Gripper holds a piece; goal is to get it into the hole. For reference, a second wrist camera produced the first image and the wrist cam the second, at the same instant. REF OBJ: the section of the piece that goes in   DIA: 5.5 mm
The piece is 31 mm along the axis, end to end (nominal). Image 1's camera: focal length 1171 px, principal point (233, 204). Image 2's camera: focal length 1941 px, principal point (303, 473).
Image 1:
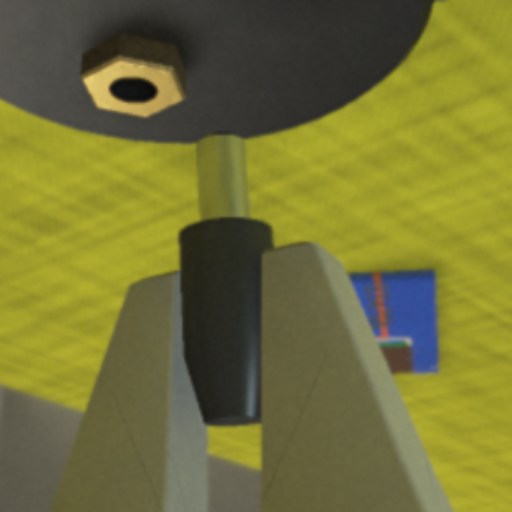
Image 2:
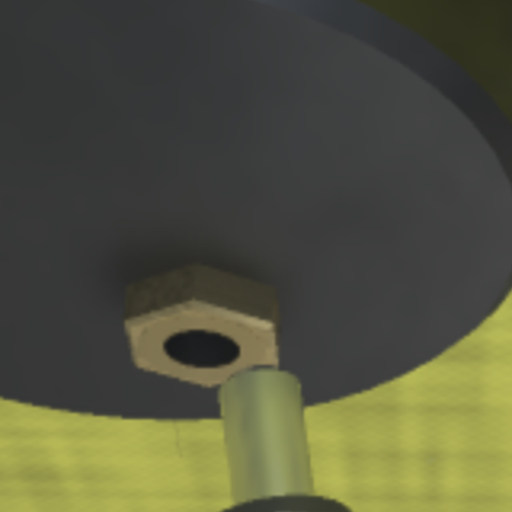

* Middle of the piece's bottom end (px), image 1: (220, 137)
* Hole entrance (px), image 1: (133, 89)
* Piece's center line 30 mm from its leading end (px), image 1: (235, 409)
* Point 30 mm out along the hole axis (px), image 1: (115, 334)
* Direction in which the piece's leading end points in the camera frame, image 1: [-0.06, -0.94, 0.33]
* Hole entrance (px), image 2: (201, 348)
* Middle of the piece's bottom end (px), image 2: (258, 378)
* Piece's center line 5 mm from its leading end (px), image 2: (266, 444)
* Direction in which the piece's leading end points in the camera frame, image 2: [-0.12, -0.90, 0.41]
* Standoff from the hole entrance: 7 mm
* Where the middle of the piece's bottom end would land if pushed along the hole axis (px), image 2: (263, 285)
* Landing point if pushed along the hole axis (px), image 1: (222, 82)

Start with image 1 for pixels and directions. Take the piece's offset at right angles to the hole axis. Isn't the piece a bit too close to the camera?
Yes

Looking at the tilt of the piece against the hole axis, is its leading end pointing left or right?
Left

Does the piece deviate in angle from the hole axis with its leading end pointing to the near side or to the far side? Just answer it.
Near side

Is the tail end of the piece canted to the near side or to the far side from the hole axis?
Far side

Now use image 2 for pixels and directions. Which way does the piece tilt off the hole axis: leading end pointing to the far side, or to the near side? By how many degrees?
Near side, 1 deg

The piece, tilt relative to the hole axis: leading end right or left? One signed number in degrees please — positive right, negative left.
-10

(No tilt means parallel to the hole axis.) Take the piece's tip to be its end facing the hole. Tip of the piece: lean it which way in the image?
Right
